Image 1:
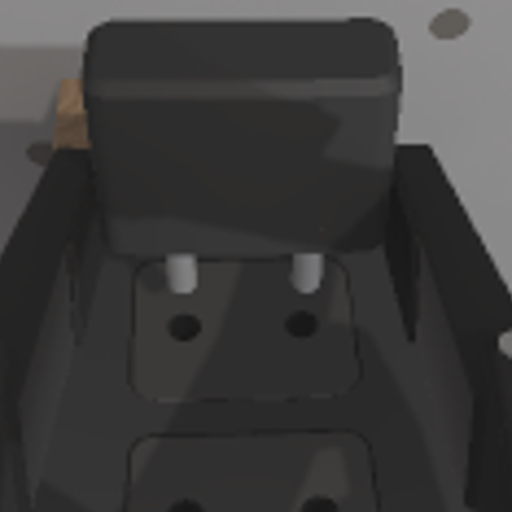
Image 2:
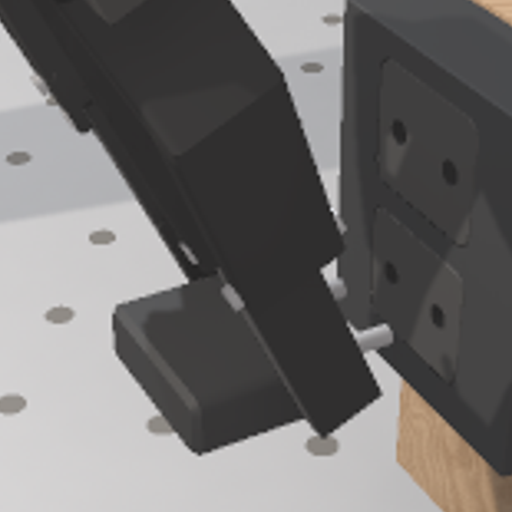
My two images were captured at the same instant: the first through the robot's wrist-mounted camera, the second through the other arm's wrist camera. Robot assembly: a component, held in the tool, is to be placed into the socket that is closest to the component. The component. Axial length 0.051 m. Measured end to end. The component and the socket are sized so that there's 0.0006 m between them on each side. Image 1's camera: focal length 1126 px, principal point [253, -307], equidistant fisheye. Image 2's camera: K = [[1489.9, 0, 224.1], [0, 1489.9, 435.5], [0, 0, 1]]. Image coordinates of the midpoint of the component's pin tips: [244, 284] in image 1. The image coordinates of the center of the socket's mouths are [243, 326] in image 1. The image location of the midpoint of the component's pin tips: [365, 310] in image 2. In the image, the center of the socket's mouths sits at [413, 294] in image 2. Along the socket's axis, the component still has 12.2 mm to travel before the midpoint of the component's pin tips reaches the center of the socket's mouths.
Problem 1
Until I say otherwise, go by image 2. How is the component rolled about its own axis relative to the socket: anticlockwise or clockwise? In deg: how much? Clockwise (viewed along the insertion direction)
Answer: Clockwise, 2°

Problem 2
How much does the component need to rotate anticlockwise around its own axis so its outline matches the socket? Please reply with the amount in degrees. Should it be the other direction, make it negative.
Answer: 2

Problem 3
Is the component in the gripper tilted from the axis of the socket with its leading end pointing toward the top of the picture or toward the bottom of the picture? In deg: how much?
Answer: Up, 1°
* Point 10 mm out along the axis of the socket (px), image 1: [243, 292]
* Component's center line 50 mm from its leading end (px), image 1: [241, 56]
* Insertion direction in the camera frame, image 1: [-0.02, 0.91, 0.41]
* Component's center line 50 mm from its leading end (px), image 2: [156, 378]
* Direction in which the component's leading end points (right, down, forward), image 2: [0.88, -0.31, 0.35]
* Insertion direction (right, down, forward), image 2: [0.89, -0.30, 0.33]
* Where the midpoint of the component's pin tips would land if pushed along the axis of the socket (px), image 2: [413, 294]
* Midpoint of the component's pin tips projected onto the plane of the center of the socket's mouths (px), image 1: [243, 326]

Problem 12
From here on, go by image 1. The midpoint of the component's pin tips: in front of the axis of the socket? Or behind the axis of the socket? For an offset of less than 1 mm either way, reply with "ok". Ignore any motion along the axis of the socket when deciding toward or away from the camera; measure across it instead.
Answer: ok
